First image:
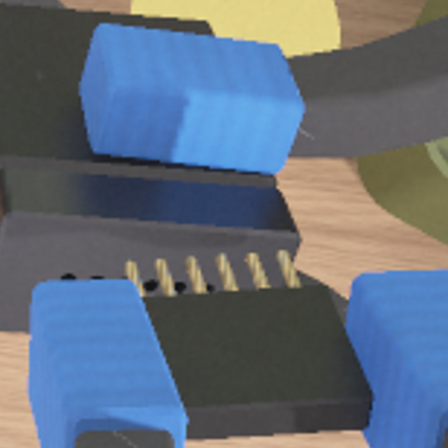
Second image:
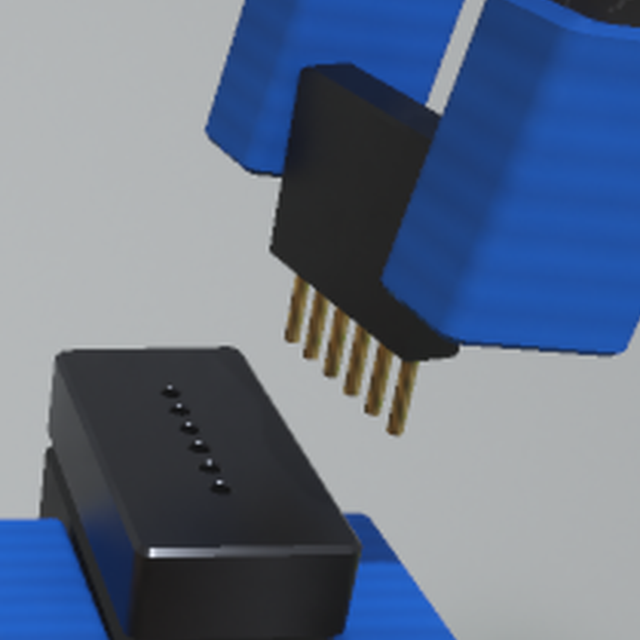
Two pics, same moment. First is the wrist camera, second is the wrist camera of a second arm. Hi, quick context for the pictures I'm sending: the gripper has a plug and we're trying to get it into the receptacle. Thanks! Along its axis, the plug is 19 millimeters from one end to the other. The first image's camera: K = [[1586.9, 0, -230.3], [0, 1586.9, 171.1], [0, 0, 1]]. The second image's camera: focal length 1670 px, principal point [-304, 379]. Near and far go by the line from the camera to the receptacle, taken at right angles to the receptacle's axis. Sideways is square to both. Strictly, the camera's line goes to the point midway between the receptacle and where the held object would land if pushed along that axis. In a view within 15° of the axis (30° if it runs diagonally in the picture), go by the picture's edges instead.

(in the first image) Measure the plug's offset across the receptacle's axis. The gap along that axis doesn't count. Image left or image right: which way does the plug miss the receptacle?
Image right

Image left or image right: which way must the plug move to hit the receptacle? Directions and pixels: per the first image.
Image left

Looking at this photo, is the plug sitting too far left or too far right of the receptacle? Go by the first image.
It's sitting too far right.

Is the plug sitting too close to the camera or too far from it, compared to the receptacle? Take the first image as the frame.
Too close

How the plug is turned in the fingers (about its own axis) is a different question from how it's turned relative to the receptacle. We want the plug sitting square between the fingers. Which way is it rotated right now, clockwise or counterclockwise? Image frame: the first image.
Right now it's rotated counterclockwise, by 3°.

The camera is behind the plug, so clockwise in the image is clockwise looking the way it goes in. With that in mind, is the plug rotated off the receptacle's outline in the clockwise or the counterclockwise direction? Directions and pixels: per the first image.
It's rotated off in the counterclockwise direction.
